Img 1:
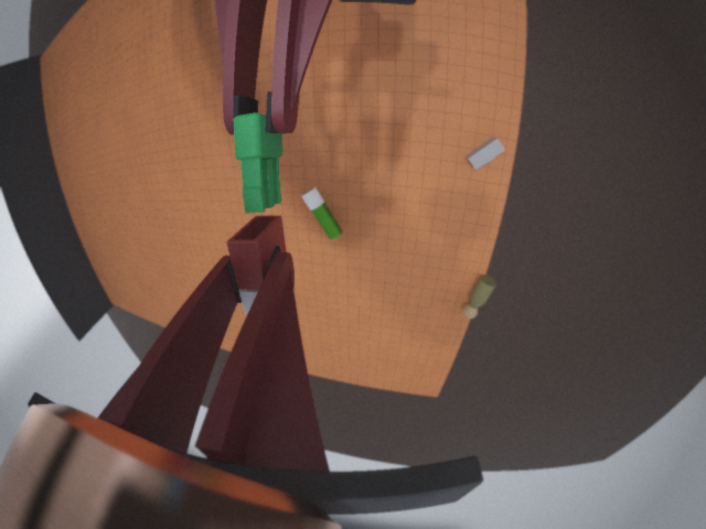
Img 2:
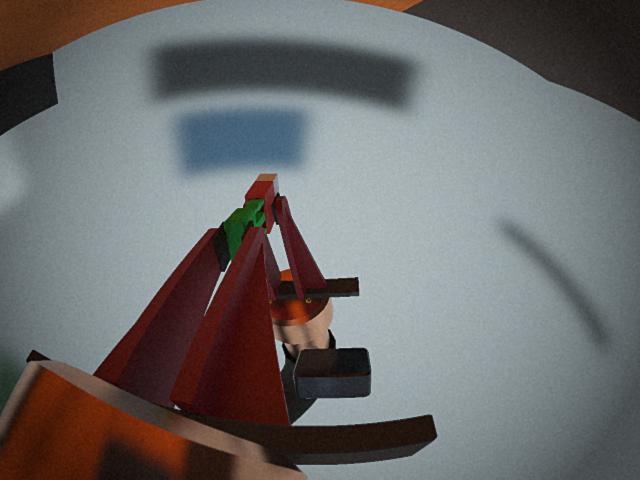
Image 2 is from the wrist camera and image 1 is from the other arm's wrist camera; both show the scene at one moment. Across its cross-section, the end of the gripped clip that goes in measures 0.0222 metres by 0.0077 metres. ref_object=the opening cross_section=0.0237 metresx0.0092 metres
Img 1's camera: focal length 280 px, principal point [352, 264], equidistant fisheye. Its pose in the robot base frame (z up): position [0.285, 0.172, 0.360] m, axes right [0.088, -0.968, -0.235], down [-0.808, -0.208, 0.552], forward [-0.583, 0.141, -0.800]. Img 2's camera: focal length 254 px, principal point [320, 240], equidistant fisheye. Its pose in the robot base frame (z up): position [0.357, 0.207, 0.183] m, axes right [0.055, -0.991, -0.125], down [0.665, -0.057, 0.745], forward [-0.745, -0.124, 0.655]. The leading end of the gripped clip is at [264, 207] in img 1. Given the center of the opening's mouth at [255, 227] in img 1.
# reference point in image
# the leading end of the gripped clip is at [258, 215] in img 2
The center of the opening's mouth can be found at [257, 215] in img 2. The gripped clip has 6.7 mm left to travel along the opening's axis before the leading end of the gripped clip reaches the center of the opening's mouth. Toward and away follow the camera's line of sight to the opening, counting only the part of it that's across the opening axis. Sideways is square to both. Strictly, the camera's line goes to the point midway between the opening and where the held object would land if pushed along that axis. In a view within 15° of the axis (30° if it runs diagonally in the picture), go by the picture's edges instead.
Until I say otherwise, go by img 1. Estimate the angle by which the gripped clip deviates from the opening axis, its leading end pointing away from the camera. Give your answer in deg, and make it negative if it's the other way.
-7.2

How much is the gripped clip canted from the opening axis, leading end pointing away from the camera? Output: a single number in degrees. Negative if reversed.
-7.2

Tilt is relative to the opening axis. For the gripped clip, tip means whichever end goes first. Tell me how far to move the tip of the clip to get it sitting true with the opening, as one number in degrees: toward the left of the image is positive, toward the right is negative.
-3.2°

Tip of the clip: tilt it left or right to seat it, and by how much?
Right by 3.2°

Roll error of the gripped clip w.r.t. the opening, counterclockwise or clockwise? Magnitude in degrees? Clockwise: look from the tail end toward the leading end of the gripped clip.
counterclockwise, 0.7°

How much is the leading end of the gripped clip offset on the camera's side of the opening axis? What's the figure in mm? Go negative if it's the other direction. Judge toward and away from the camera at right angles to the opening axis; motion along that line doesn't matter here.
-2

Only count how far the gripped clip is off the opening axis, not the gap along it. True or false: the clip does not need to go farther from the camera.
True

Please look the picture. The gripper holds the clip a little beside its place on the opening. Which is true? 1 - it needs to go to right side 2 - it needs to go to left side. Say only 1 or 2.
2

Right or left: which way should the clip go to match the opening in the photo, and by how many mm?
Left, 5 mm
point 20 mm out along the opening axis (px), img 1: [248, 178]
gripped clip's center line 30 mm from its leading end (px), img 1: [259, 132]
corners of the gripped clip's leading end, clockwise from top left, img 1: [244, 213], [265, 203], [281, 203], [263, 212]
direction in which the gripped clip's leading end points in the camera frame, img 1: [0.01, 0.93, 0.37]
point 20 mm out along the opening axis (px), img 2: [247, 234]
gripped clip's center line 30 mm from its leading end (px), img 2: [241, 240]
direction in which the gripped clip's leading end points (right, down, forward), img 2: [0.07, -0.48, 0.88]
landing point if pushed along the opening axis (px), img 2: [261, 210]
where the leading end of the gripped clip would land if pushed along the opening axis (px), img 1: [266, 223]

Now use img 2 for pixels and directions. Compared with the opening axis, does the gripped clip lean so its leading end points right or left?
right

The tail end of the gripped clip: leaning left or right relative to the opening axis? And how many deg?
left, 4.3°
